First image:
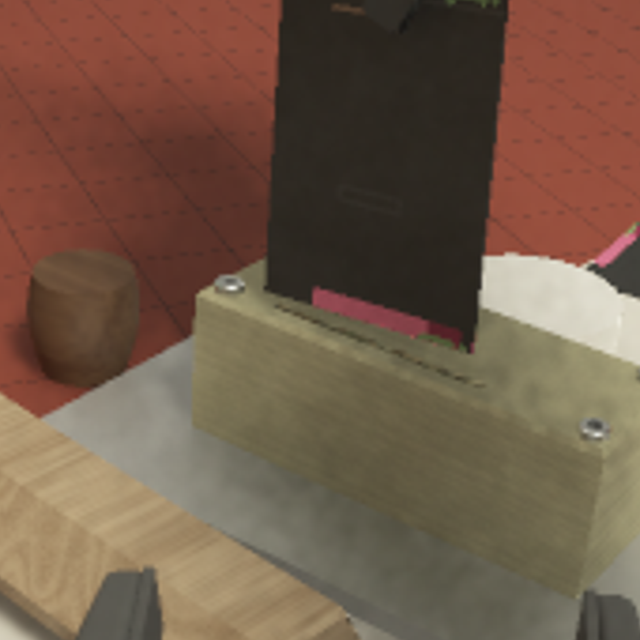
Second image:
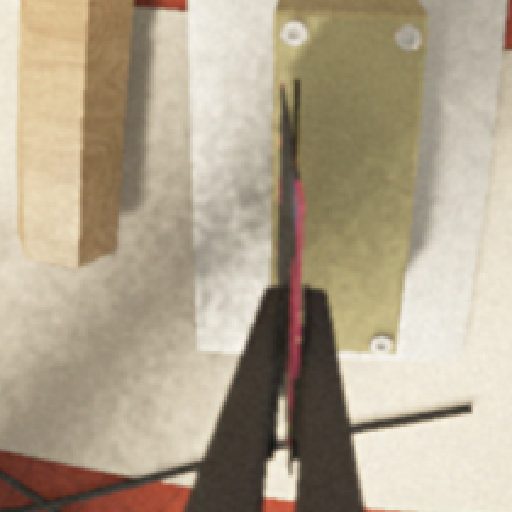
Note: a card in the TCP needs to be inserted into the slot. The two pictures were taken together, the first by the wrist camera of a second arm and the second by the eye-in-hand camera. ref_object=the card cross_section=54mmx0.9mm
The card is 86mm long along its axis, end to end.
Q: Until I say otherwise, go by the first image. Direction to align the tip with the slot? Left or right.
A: Right
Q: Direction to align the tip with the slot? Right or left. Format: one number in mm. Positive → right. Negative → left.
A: +3
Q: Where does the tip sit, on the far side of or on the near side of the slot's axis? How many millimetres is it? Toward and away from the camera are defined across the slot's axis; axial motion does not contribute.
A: 3 mm to the near side
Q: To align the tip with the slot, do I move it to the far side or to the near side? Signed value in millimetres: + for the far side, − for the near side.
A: +3
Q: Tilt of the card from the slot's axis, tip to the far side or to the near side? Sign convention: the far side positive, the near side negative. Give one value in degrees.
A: -7
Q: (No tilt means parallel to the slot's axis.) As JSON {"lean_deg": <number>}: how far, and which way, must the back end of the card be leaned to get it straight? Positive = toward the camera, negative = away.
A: {"lean_deg": 7}
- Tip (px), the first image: (365, 321)
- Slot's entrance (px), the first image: (375, 344)
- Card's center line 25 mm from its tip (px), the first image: (373, 210)
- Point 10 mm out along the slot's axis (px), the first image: (379, 303)
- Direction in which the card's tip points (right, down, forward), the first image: [-0.05, 0.94, 0.34]
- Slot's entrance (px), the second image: (294, 175)
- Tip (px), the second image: (280, 181)
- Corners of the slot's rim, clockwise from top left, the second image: (294, 83), (299, 84), (294, 258), (290, 258)
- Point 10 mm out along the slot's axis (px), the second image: (293, 190)
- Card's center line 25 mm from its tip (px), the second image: (283, 216)
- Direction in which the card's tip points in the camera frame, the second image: [0.01, -0.29, 0.96]
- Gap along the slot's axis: 7 mm
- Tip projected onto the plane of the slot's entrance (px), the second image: (281, 171)
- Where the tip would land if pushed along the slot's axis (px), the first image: (362, 348)
